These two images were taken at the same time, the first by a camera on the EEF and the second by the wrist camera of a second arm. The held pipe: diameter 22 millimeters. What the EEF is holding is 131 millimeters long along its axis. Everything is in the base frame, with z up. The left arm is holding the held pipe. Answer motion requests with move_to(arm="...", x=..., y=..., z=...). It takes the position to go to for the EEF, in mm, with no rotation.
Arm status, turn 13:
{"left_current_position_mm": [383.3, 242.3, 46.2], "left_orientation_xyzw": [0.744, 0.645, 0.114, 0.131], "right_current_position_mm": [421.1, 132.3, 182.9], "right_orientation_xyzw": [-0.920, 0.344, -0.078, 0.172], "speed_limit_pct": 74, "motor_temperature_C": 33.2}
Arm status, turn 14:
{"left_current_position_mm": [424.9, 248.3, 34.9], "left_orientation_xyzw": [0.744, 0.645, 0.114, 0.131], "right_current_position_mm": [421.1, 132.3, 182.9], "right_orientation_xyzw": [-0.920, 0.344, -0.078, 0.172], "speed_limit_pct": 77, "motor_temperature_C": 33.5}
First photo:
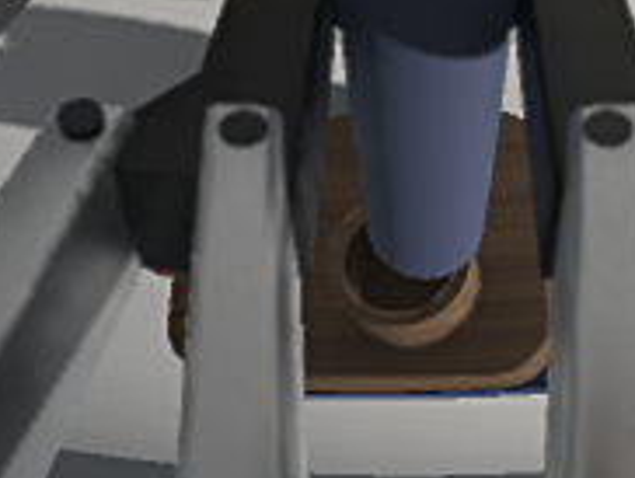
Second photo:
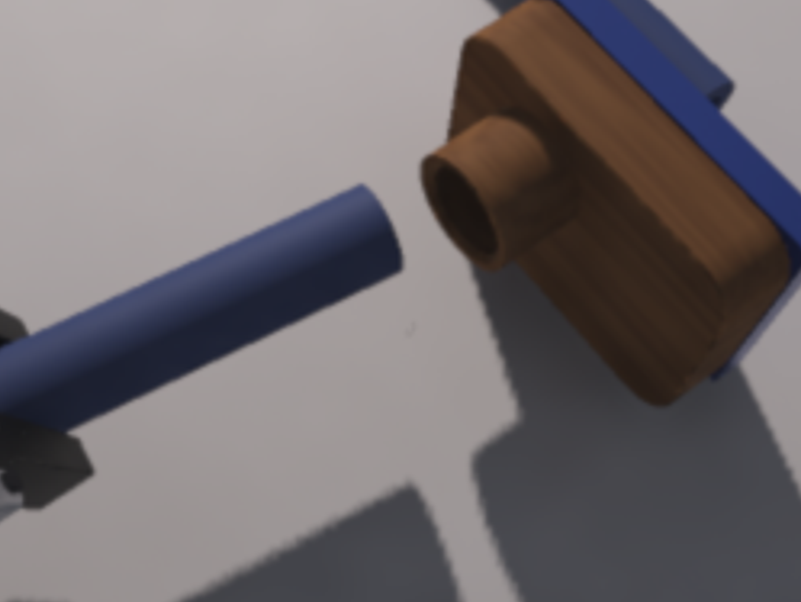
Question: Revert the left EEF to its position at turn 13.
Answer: move_to(arm="left", x=383.3, y=242.3, z=46.2)
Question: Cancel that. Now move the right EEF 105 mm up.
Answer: move_to(arm="right", x=421.1, y=132.3, z=287.9)
